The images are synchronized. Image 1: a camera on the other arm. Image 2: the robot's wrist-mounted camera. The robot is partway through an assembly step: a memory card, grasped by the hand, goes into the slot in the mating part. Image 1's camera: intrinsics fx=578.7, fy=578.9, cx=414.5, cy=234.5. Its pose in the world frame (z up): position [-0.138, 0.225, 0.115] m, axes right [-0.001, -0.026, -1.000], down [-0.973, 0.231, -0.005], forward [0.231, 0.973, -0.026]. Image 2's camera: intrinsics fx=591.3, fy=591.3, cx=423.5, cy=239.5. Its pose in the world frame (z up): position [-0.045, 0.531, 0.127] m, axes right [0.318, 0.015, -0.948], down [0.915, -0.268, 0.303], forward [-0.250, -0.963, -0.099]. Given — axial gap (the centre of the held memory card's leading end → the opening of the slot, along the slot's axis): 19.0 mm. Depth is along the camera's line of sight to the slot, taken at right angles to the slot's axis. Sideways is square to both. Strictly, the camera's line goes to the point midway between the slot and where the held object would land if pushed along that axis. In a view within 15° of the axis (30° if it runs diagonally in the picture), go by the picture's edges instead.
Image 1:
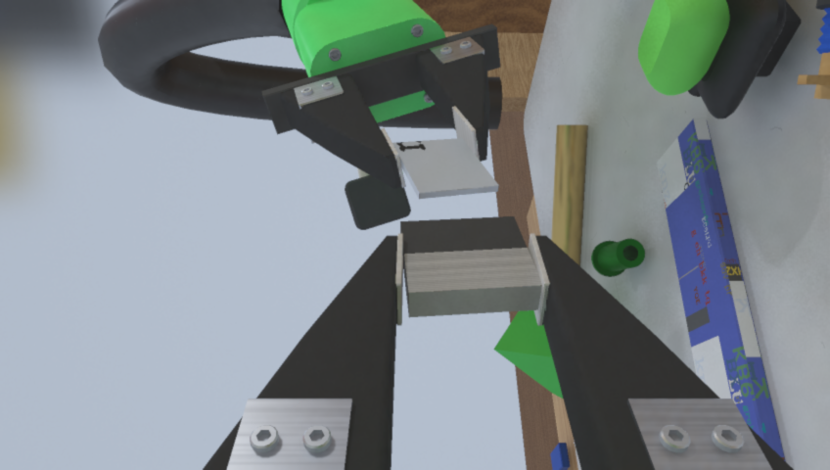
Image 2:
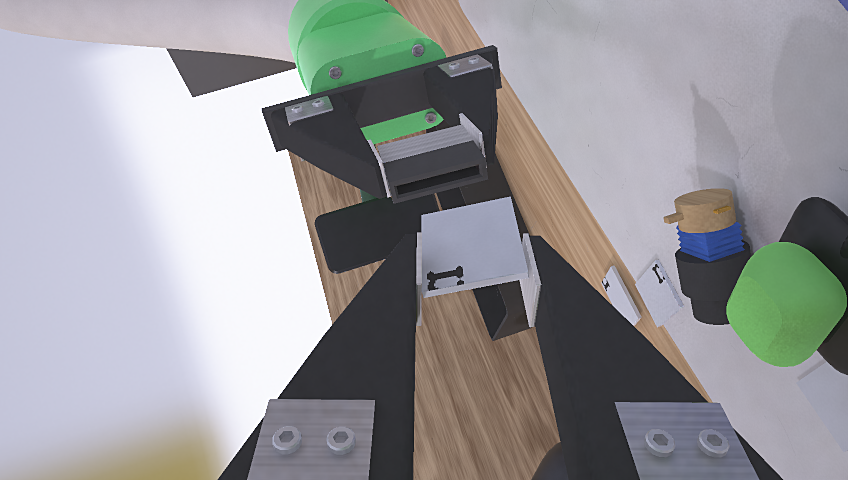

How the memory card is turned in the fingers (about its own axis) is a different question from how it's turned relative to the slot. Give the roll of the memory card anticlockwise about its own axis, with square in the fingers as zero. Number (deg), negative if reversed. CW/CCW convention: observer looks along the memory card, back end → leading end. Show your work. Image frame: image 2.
Across its leading end, its midline runs from [422, 217] to [511, 199]
Square in the fingers, that would run from [421, 208] to [511, 209]
So it's rolled about 15° anticlockwise
So: 15
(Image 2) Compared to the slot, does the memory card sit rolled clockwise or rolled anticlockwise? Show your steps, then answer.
Across its leading end, its midline runs from [422, 217] to [511, 199]
Matched to the slot, that would run from [422, 215] to [511, 201]
So it's rolled about 3° anticlockwise
So: Anticlockwise
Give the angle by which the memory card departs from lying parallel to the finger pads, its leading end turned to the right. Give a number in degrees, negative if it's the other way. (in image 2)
0
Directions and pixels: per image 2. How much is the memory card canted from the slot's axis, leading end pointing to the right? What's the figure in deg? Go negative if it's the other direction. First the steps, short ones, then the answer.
Leading end at [466, 208]
30 mm back along its center line: [474, 279]
If it were straight, that would be at [498, 271]
The difference has a component of 25.5 px to the left
At about 4.48 px/mm, that's 25.5 / 4.48 = 5.7 mm
Its back end leans asin(5.7 / 30) = 11° that way, so its leading end points to the right
So: 11
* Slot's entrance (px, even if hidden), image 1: [456, 230]
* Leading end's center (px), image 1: [459, 192]
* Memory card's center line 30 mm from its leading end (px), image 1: [428, 145]
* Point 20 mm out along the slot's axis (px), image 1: [446, 191]
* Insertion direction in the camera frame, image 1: [0.08, 0.56, -0.82]
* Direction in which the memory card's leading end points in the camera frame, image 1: [0.27, 0.56, -0.78]
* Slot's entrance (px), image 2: [439, 181]
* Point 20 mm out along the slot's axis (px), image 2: [454, 213]
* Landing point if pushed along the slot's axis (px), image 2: [450, 178]
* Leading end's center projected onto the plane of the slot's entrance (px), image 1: [470, 229]
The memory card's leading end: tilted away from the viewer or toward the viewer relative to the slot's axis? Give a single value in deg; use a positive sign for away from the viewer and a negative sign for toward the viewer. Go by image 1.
4
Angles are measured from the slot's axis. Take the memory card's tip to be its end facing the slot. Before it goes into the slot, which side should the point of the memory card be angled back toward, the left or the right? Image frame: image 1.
It should be angled back toward the left.
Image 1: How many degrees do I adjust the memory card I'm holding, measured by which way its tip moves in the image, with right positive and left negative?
-10°
